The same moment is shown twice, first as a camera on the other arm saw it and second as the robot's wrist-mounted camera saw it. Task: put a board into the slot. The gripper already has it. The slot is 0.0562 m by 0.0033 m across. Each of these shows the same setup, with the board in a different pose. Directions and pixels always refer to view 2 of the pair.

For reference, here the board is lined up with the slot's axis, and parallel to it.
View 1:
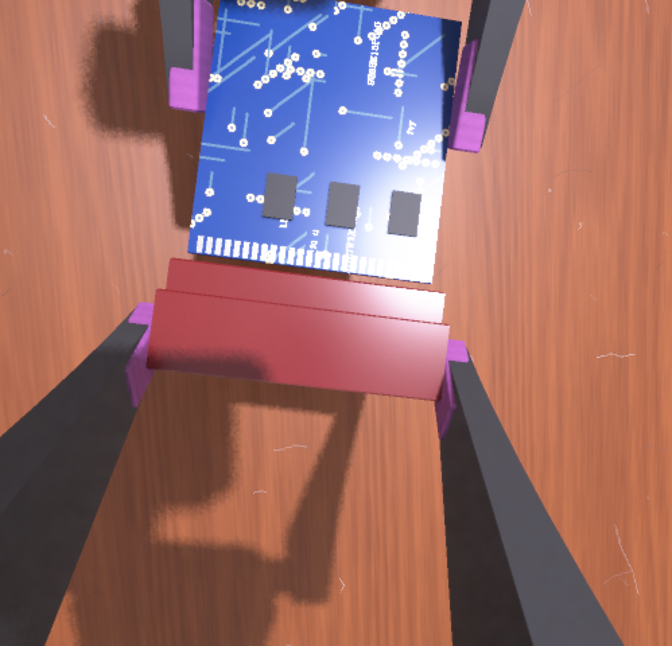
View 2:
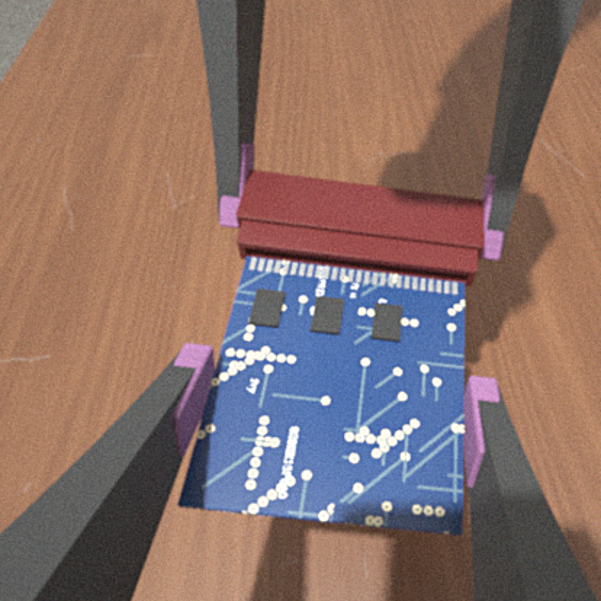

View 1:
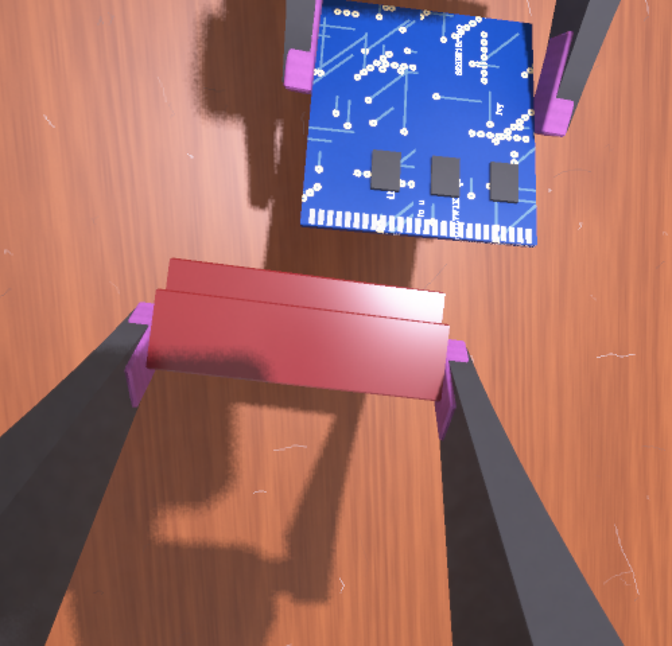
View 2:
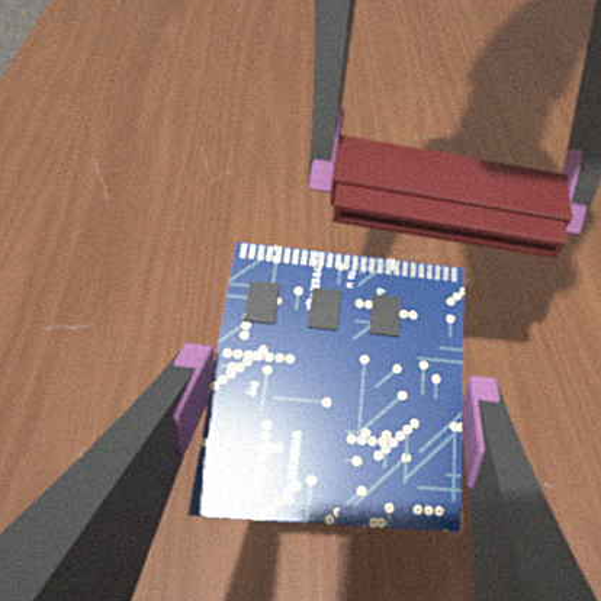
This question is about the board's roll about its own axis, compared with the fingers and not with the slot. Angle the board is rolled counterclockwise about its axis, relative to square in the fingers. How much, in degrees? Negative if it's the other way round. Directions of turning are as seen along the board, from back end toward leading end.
-3

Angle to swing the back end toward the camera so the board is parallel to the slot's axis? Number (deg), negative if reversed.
+11

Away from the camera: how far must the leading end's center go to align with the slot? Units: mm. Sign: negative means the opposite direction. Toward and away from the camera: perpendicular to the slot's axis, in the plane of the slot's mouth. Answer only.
+2.3

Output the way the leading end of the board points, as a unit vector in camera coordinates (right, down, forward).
[0.06, -0.94, 0.34]

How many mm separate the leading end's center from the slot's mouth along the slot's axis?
12.3 mm

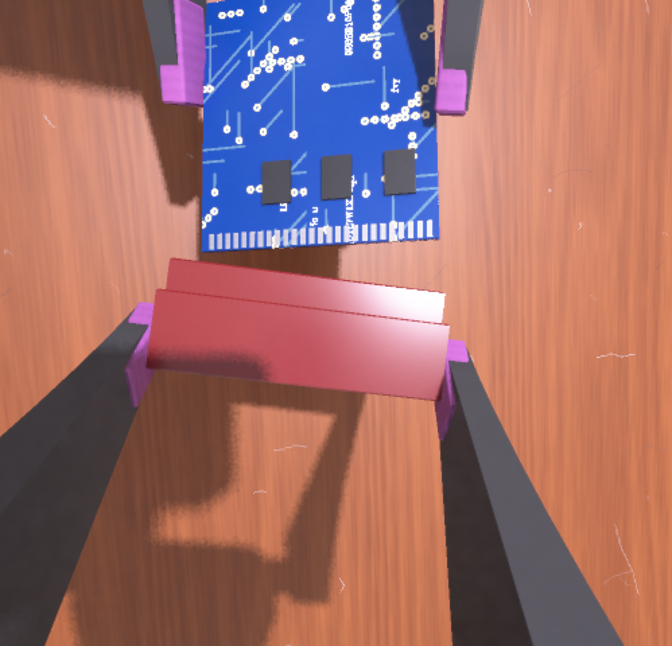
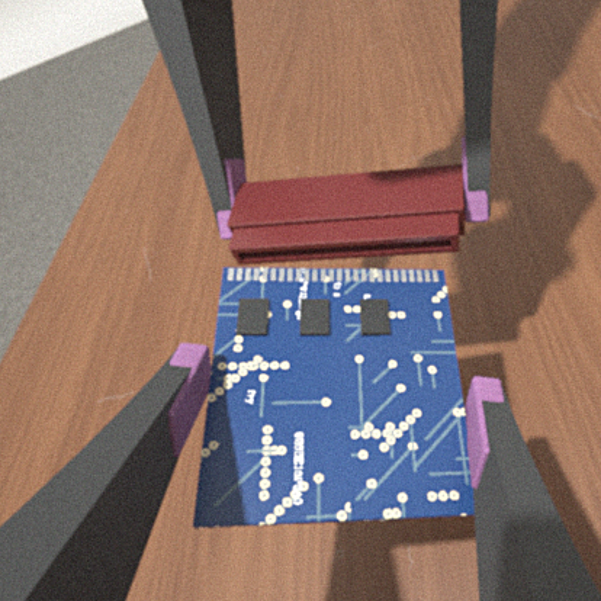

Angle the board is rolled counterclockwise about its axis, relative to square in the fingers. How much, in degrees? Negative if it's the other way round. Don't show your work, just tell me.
0

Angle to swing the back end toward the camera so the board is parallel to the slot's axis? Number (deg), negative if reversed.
+1

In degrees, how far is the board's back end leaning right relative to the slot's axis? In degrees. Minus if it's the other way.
+8

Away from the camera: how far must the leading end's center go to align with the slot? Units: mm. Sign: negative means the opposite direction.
+0.4

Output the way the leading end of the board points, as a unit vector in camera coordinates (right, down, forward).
[-0.07, -0.86, 0.51]

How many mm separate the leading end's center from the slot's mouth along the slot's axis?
6.9 mm

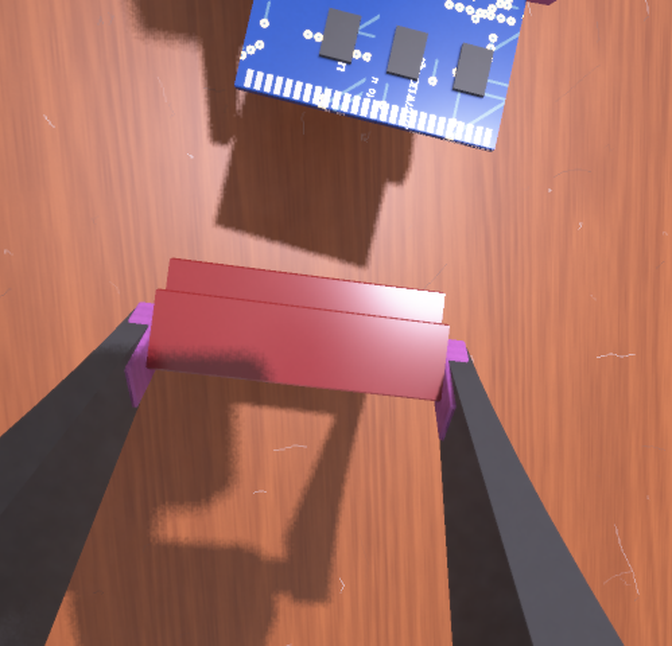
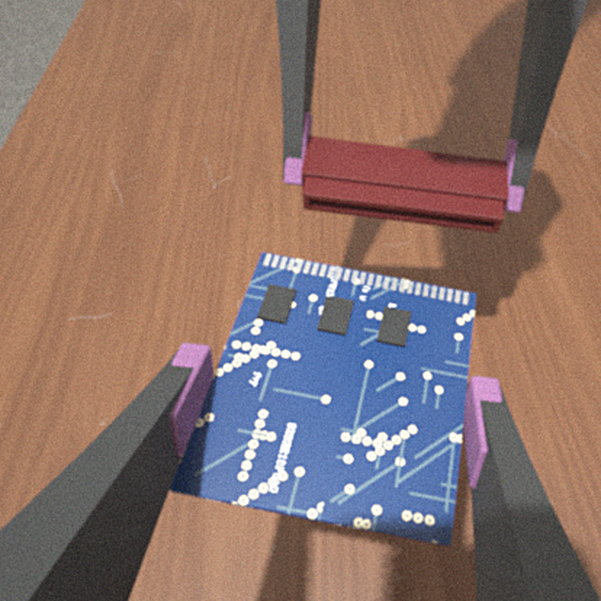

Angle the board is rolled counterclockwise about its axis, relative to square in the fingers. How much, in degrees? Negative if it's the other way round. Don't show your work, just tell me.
0

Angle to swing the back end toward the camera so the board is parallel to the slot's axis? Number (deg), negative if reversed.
-1

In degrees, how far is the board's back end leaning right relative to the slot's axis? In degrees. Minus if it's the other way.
-5

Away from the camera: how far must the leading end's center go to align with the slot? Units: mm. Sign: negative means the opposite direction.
+10.9

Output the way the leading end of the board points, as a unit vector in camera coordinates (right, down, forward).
[0.16, -0.83, 0.54]

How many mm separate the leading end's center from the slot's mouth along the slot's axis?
32.3 mm

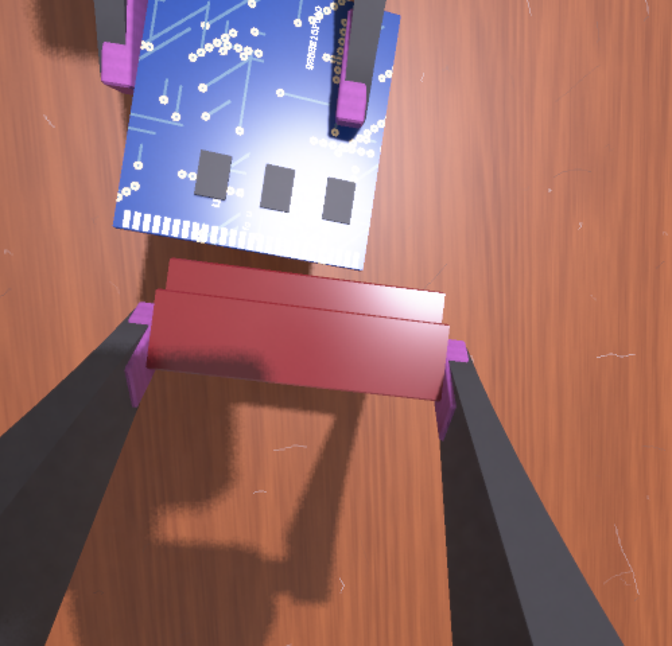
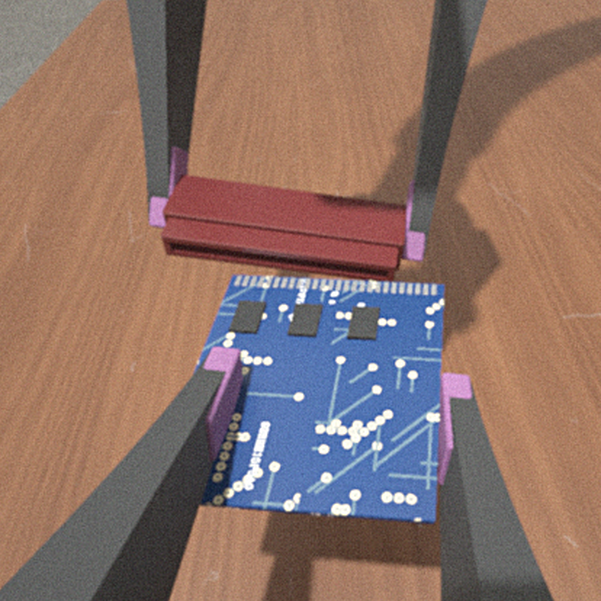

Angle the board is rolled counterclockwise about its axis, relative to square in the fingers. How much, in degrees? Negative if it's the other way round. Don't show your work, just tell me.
+7

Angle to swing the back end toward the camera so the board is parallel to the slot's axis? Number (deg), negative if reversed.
0

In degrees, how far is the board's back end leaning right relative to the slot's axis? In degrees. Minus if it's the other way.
-2

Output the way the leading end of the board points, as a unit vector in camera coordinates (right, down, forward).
[0.09, -0.76, 0.64]

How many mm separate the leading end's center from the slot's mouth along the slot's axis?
4.0 mm

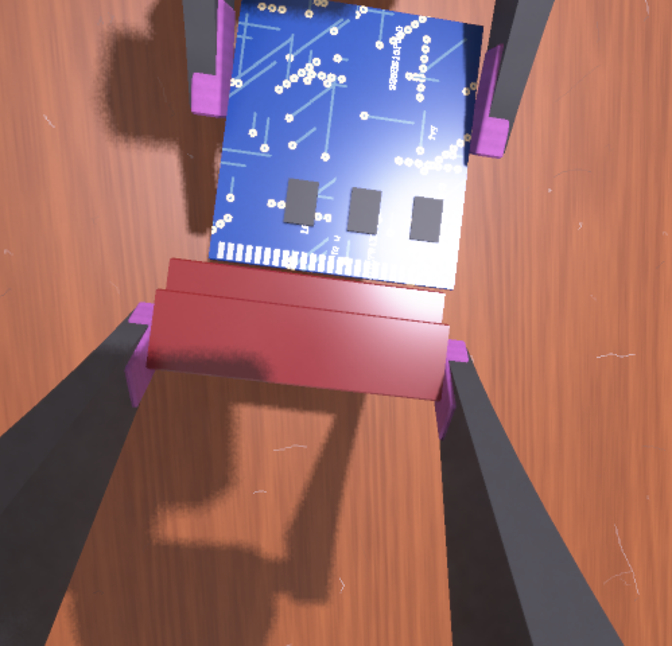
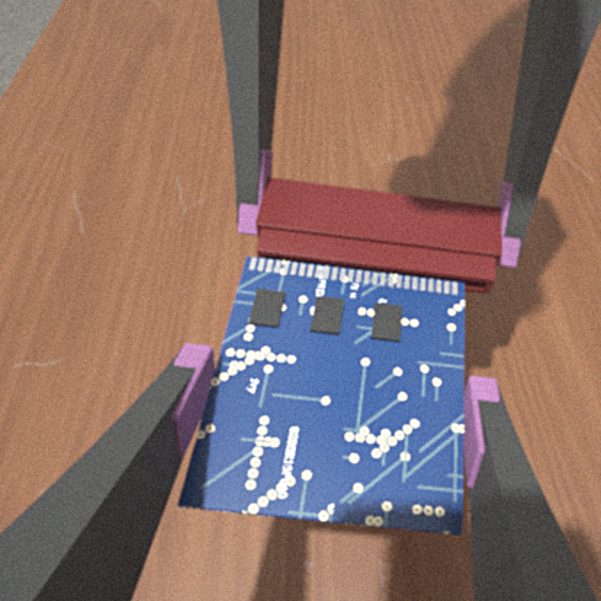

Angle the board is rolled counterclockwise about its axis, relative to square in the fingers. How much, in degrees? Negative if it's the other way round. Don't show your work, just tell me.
0

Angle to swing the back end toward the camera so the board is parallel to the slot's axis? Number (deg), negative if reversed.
0

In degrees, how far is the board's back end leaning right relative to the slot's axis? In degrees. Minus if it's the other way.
0

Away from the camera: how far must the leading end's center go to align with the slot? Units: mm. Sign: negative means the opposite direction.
+0.9

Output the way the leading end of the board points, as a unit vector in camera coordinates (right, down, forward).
[0.08, -0.85, 0.52]

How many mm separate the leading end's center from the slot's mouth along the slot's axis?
0.9 mm
